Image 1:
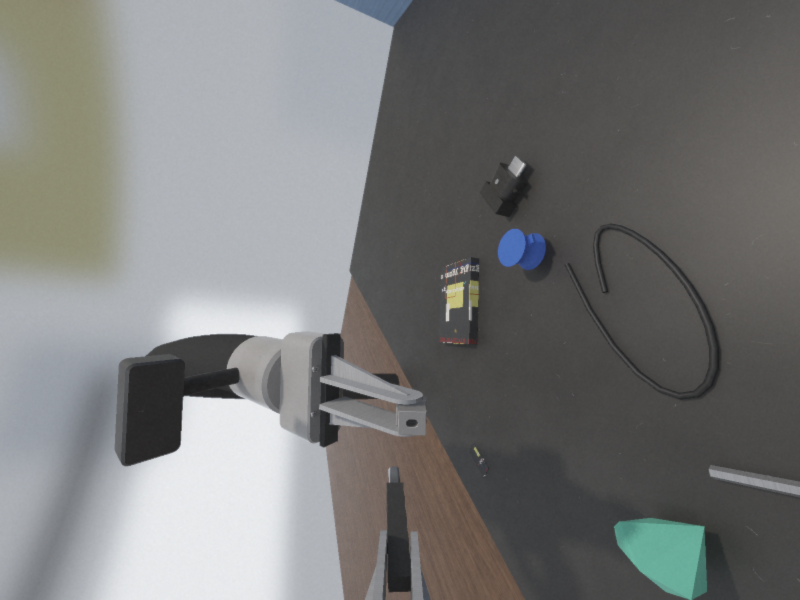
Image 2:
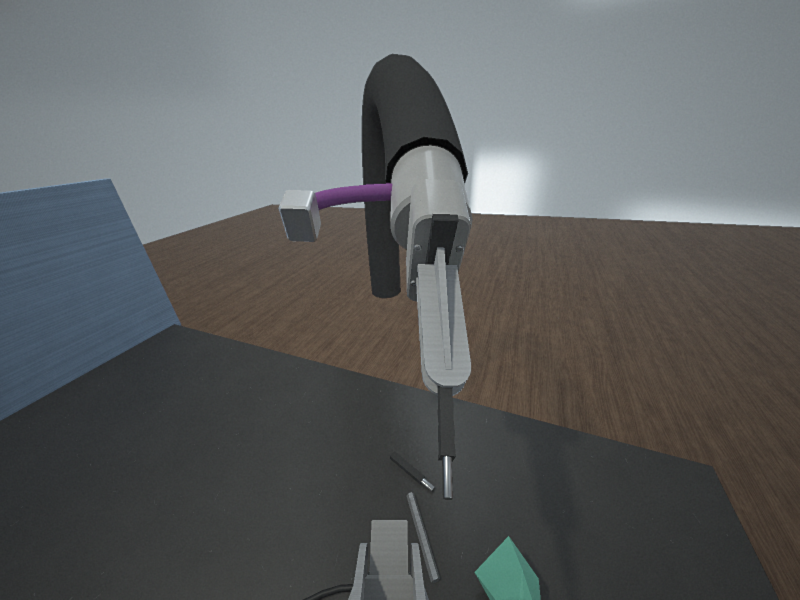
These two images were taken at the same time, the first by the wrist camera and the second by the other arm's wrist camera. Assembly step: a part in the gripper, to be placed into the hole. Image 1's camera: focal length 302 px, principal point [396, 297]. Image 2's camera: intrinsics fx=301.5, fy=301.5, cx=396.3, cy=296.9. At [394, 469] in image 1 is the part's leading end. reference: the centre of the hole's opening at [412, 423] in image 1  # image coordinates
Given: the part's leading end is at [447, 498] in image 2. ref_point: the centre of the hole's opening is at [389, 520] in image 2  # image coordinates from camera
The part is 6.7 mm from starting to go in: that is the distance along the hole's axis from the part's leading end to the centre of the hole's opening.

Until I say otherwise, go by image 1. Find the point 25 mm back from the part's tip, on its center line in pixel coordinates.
[395, 504]

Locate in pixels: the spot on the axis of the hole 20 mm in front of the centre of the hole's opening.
[413, 439]

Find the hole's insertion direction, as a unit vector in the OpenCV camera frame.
[0.02, 0.01, 1.00]

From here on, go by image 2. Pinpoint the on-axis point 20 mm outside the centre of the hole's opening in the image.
[390, 465]

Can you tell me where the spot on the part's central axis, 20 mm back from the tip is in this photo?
[446, 444]

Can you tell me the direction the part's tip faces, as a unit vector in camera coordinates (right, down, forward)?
[-0.08, 0.74, -0.67]

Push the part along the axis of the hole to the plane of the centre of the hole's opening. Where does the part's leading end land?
[449, 519]

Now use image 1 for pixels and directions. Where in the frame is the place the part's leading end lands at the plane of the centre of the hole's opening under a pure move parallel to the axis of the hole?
[394, 463]

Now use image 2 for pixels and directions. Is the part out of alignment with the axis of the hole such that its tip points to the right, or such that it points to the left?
left

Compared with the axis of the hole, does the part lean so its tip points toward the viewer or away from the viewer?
toward

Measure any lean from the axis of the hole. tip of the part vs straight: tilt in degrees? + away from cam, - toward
-4°

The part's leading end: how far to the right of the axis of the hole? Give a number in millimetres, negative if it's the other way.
23.7

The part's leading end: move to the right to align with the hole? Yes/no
no

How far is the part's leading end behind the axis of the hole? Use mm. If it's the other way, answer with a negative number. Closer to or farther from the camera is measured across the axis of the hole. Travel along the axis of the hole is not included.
-7.9

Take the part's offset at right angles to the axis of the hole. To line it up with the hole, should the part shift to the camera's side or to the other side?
the other side

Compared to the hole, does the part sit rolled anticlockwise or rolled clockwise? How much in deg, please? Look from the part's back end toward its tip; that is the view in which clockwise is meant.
1° anticlockwise

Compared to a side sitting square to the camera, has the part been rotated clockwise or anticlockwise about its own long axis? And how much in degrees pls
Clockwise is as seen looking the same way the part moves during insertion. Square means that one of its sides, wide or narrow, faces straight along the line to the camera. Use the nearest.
Hard to tell from this view: probably between 1° clockwise and 30° anticlockwise. A closer look or another angle would help.

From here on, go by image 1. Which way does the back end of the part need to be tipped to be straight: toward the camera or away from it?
The back end needs to be tipped toward the camera.

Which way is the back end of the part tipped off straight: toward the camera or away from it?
The back end is tipped away from the camera.
